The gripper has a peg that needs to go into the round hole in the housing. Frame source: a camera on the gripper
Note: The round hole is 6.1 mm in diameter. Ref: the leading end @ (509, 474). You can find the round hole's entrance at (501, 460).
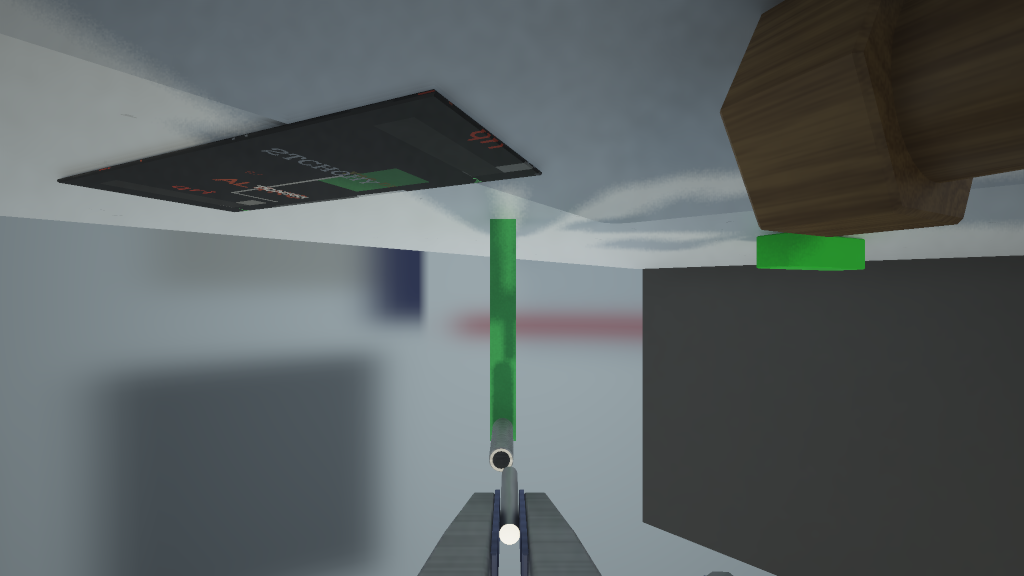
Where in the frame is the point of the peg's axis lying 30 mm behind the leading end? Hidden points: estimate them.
(509, 528)
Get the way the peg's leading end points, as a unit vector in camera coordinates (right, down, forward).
[0.00, 0.00, 1.00]
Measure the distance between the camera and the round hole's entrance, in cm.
15.4 cm
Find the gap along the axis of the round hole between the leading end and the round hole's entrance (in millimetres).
9.4 mm
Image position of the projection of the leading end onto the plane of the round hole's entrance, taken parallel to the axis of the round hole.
(509, 461)
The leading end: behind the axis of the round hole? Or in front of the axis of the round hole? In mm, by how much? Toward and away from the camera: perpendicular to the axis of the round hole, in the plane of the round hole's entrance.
behind, 0.6 mm
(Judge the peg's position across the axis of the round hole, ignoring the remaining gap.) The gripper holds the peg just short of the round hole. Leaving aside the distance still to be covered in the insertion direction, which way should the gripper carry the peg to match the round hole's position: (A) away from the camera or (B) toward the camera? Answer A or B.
B
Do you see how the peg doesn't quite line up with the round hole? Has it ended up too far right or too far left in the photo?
It's ended up too far right.
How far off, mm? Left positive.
-2.9 mm
